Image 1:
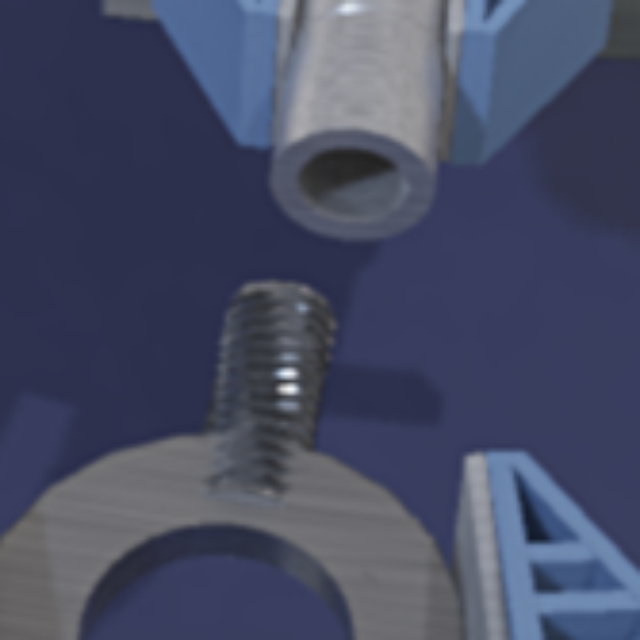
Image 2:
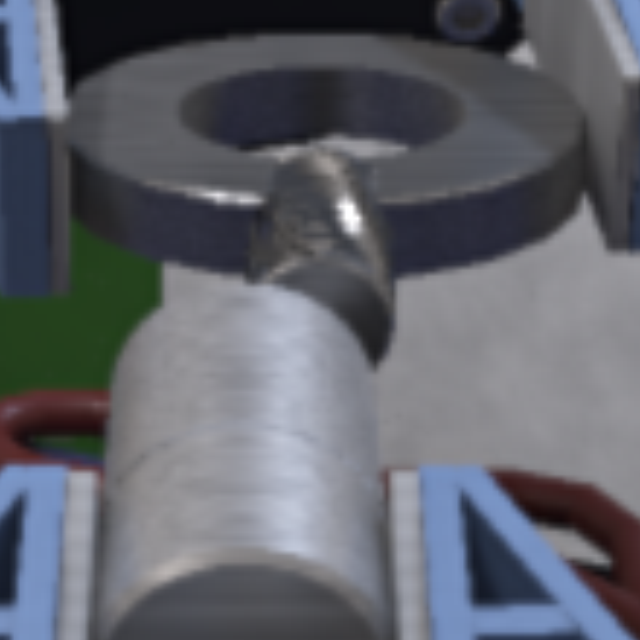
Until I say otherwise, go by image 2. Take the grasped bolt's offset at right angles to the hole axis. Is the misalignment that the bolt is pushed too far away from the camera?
Yes

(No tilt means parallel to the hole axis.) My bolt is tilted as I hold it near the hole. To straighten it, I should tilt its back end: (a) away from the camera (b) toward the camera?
b

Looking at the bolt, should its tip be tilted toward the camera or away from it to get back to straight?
away

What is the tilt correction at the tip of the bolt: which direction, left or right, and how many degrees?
Right, 2°

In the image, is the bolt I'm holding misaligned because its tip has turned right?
No

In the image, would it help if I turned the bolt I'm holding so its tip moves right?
Yes

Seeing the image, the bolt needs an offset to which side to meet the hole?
The left

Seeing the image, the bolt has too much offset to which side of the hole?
The right
